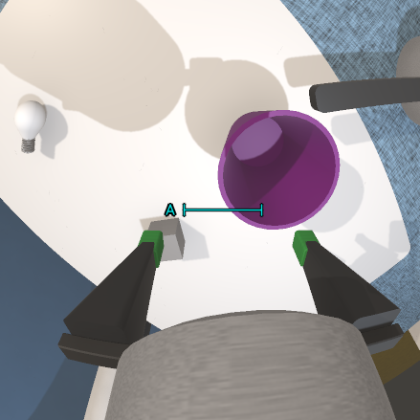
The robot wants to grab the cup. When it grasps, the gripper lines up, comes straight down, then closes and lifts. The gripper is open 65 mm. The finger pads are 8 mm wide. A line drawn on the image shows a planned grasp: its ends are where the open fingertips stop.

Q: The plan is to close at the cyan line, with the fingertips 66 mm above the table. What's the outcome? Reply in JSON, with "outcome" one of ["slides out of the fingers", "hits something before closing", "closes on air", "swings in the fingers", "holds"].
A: {"outcome": "hits something before closing"}
